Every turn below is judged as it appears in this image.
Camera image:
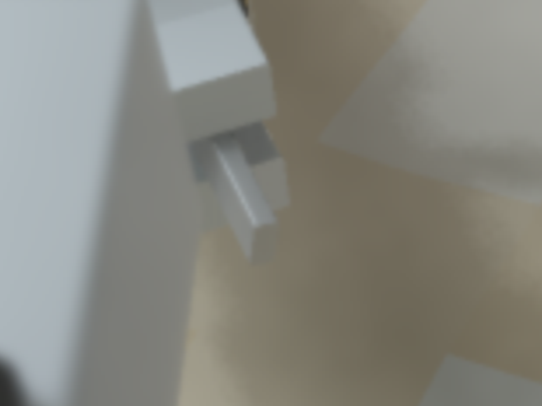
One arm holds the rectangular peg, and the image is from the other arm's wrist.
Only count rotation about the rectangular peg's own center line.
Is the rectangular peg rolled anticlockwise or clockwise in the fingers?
Clockwise

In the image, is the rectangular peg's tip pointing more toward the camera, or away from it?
Toward
